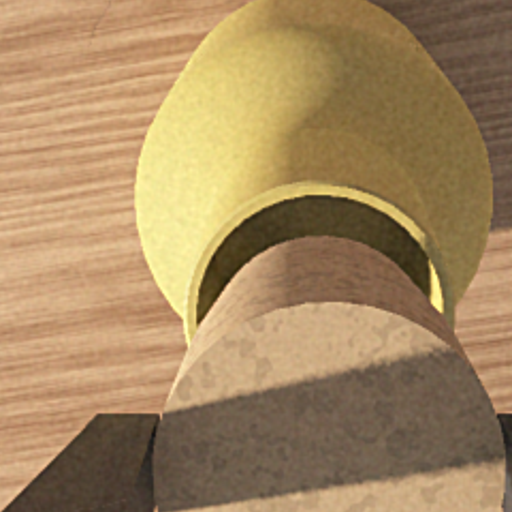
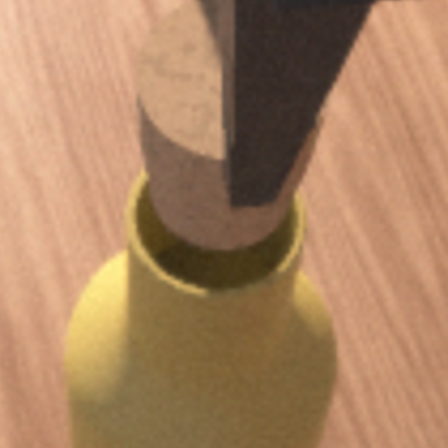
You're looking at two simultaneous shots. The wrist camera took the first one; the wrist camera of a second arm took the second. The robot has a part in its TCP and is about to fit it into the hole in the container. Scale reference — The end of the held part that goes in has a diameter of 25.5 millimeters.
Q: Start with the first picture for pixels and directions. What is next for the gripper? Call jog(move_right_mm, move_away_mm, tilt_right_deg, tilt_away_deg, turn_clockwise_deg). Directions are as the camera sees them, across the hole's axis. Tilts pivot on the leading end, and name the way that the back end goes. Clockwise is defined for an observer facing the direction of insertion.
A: jog(0.0, 0.1, 0, 0, 0)
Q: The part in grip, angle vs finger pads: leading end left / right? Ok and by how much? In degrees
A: 0°
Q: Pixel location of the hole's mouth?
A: (319,315)
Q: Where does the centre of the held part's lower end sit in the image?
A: (320,343)
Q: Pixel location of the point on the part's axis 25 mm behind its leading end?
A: (327,447)
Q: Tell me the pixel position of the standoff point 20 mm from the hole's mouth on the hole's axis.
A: (322,385)
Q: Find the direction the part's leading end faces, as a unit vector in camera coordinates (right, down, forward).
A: [0.00, -0.18, 0.98]
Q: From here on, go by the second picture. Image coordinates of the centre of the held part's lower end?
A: (220,186)
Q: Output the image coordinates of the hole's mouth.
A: (216,216)
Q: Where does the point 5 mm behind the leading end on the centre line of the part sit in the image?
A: (222,169)
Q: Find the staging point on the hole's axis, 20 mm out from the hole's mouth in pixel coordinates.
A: (223,149)
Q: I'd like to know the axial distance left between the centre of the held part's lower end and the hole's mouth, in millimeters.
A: 9 mm
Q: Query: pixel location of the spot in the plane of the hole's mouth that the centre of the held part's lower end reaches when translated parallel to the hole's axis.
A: (217,216)
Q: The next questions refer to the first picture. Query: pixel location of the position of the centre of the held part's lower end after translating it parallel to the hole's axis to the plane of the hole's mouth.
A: (319,314)
